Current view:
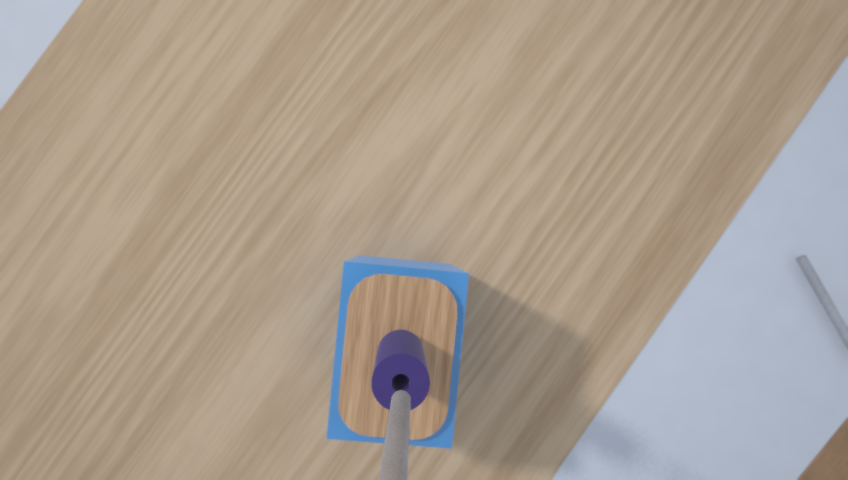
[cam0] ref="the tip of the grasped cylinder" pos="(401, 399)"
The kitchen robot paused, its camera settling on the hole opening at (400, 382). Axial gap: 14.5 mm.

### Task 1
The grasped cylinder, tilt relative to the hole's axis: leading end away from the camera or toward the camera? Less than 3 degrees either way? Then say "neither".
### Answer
neither
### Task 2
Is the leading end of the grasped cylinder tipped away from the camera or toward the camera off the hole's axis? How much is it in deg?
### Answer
1 degree toward
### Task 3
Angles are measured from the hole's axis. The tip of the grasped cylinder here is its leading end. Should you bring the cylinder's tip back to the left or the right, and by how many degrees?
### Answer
The left, 2°
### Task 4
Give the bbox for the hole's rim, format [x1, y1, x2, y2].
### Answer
[391, 373, 409, 392]
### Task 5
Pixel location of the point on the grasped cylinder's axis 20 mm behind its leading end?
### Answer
(397, 433)
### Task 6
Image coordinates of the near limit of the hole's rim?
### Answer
(400, 373)
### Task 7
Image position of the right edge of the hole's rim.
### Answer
(409, 382)
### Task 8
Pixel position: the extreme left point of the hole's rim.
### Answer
(391, 383)
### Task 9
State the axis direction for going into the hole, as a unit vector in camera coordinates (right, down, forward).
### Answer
[-0.05, 0.00, 1.00]
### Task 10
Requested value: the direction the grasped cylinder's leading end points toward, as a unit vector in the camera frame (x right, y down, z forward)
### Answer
[-0.01, -0.02, 1.00]
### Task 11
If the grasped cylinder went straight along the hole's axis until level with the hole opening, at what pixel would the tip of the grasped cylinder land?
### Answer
(400, 382)
